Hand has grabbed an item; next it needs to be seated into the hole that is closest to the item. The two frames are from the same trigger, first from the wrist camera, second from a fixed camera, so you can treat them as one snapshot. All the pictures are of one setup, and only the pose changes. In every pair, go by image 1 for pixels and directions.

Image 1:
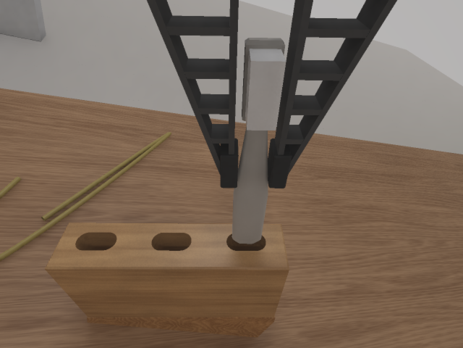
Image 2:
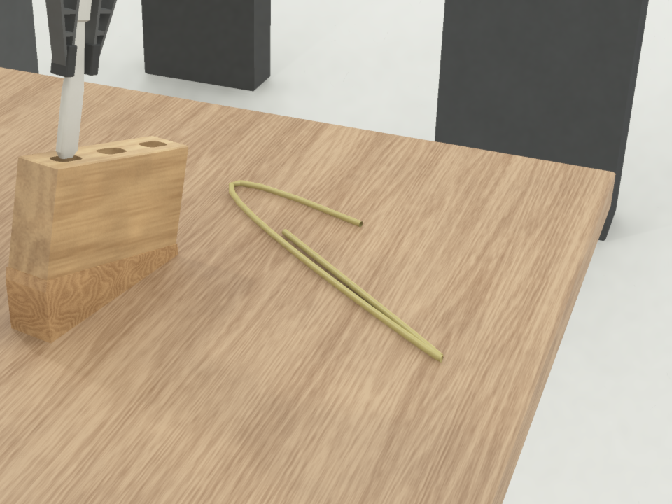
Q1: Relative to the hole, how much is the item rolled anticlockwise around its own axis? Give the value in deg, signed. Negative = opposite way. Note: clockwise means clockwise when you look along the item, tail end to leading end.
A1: 0

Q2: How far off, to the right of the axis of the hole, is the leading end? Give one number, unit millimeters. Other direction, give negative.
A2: 0

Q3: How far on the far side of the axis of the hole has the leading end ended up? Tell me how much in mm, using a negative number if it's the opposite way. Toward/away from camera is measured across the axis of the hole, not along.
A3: 0

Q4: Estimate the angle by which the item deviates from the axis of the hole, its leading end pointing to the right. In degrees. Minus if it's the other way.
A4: 0

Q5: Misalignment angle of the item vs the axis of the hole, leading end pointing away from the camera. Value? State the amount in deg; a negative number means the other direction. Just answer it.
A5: 0

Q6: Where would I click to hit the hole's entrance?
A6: x=246, y=241

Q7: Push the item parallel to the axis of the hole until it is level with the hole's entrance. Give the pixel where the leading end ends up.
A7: x=246, y=241

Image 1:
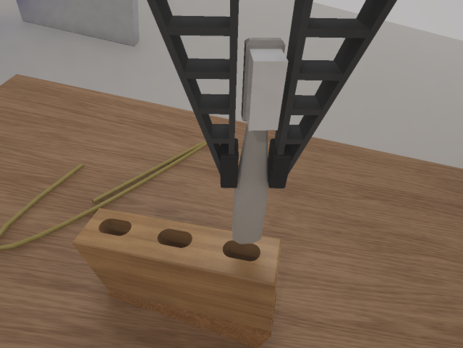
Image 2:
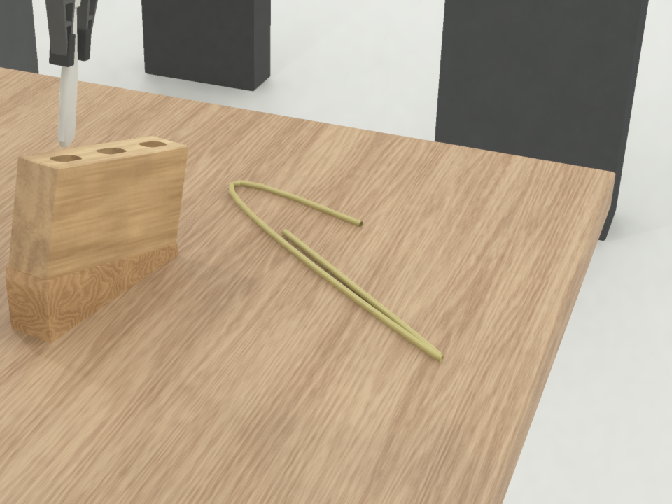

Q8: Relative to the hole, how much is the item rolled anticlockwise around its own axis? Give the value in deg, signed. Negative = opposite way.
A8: +18

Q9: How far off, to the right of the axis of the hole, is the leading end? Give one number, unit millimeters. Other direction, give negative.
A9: +3

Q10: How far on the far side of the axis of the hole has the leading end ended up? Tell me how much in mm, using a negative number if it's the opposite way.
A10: 0

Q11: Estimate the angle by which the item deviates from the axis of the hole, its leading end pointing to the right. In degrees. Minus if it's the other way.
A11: -4

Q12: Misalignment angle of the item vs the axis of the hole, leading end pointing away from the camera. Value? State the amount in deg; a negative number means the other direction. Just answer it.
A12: +1

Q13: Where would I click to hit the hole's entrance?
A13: x=241, y=250

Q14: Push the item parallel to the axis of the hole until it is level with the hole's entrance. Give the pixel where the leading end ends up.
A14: x=246, y=249

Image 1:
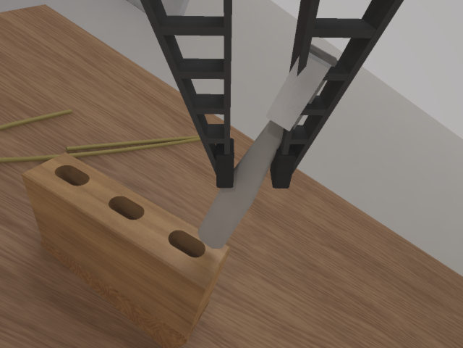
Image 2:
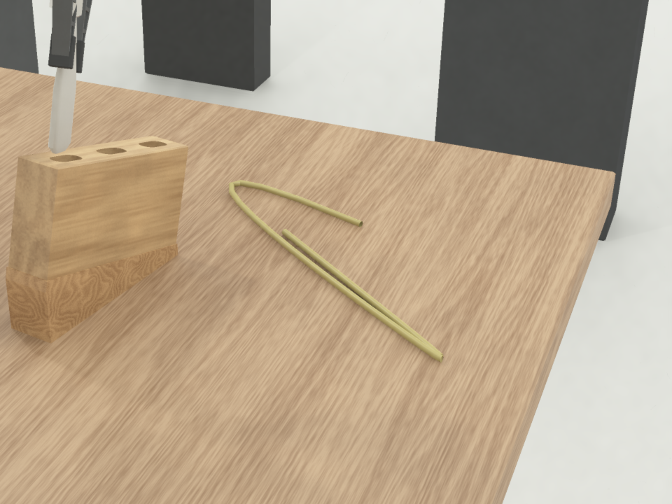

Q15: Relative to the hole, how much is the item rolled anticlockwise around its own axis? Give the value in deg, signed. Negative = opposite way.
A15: +1

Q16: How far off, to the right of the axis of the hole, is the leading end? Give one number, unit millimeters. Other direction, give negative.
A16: +10

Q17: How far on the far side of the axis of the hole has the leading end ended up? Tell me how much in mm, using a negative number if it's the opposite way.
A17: 0

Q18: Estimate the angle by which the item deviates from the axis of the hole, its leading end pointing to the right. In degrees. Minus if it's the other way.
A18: -9

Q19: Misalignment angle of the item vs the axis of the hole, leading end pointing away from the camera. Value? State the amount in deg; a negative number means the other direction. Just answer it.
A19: -3

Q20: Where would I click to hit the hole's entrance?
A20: x=186, y=243

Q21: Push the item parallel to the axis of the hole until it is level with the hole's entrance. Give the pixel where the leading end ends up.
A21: x=205, y=249

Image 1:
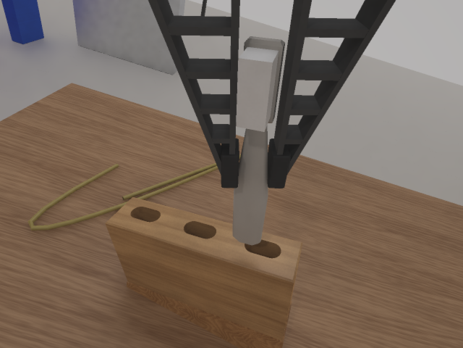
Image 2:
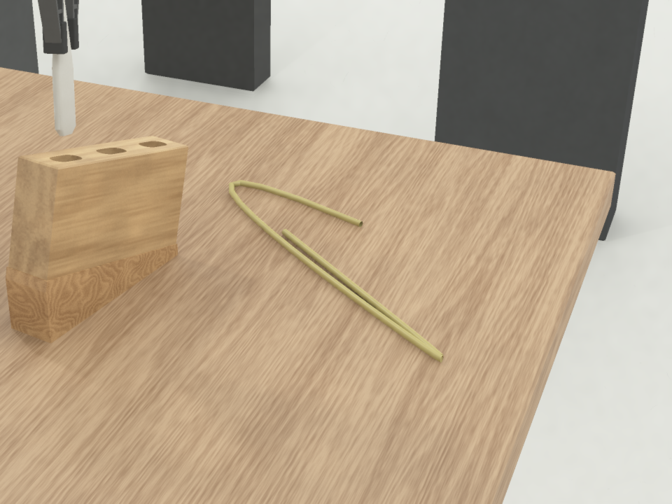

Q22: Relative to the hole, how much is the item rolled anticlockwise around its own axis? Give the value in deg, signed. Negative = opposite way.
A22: +4

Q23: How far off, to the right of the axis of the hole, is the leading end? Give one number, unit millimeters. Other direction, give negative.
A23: -9

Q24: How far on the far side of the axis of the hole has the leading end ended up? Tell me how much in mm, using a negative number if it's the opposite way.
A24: -6

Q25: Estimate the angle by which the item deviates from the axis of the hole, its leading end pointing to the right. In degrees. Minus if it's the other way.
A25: -3

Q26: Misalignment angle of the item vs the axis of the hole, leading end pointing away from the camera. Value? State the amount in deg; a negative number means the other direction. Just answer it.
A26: +8

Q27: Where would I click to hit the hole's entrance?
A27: x=262, y=247

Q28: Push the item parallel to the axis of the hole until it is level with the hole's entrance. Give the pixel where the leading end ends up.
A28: x=245, y=254

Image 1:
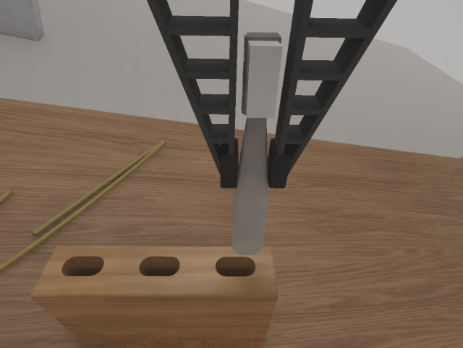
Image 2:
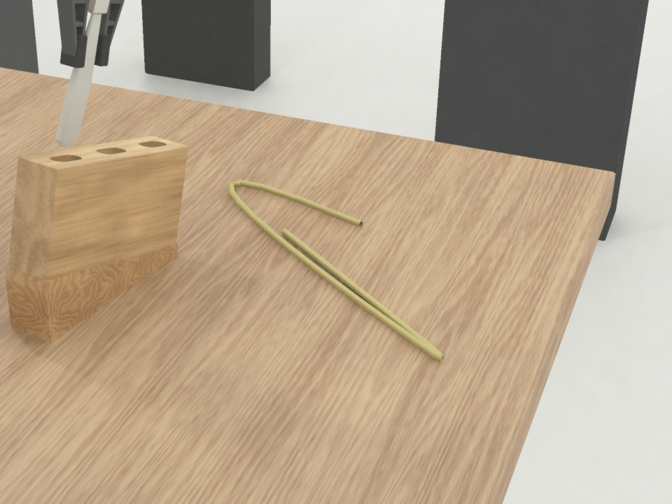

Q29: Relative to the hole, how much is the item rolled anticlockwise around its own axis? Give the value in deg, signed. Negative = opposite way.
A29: 0

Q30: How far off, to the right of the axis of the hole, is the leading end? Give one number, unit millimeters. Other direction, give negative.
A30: +5

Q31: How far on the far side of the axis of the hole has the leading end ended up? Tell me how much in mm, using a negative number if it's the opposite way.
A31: +4

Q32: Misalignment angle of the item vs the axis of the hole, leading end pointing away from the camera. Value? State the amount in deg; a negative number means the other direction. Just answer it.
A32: -9

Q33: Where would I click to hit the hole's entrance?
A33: x=235, y=266

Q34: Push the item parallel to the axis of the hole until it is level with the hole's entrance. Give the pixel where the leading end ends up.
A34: x=245, y=261

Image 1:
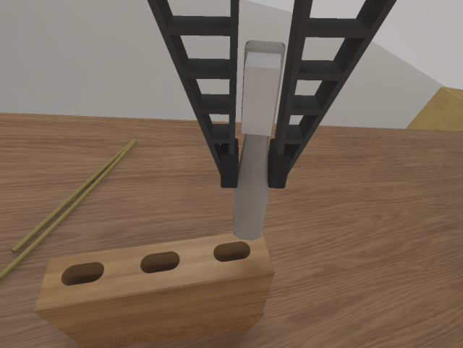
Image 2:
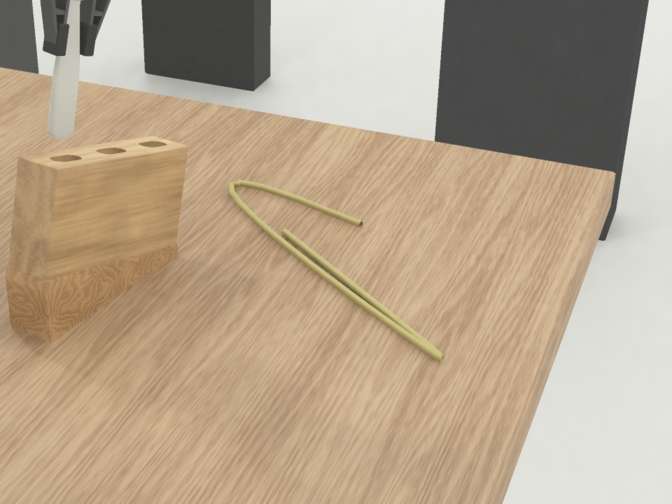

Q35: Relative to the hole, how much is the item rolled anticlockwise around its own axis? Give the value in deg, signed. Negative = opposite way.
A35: -18

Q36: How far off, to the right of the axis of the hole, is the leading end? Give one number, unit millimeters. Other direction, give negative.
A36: +7

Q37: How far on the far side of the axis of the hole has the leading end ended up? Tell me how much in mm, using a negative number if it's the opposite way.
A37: +3

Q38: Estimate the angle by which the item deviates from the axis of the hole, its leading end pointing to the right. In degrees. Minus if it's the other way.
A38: +1

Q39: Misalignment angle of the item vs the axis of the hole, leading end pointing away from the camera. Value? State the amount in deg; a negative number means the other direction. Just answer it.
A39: +1

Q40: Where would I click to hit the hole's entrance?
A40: x=232, y=251

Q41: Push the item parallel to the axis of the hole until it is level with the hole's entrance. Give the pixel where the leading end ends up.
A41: x=245, y=248
